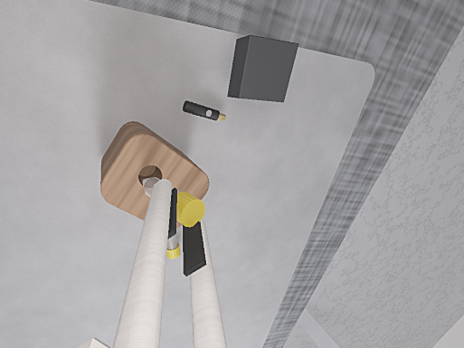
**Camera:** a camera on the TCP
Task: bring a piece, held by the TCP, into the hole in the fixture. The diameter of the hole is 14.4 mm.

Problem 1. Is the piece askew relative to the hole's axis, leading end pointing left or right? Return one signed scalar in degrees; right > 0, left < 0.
-18
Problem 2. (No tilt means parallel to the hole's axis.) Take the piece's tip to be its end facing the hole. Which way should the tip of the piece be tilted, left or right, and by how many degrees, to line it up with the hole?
Right, 18 degrees
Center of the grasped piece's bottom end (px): (144, 181)
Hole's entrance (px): (150, 176)
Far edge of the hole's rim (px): (154, 186)
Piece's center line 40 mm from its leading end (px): (183, 206)
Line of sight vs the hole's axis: 22 deg
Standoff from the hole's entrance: 0.0006 m
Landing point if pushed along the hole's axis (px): (144, 180)
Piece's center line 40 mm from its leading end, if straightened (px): (157, 212)
